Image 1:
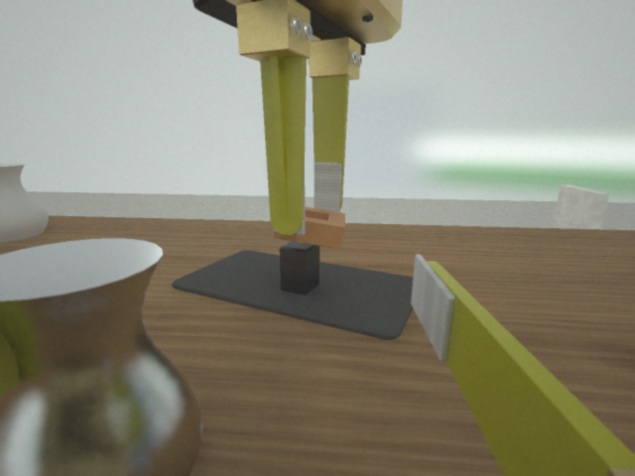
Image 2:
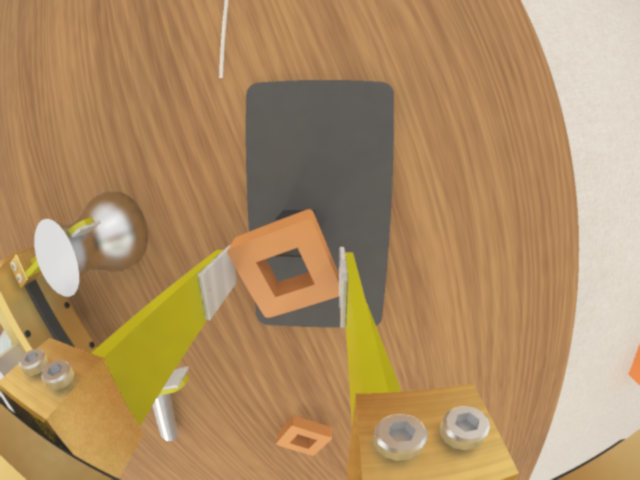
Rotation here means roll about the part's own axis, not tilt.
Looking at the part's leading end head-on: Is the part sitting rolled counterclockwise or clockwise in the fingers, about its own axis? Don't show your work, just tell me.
clockwise
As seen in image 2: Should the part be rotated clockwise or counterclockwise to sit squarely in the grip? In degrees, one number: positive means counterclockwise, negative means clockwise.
-20.8
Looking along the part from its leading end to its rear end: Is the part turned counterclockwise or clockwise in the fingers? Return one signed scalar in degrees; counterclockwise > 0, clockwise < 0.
-20.8
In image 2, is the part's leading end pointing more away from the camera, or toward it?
away
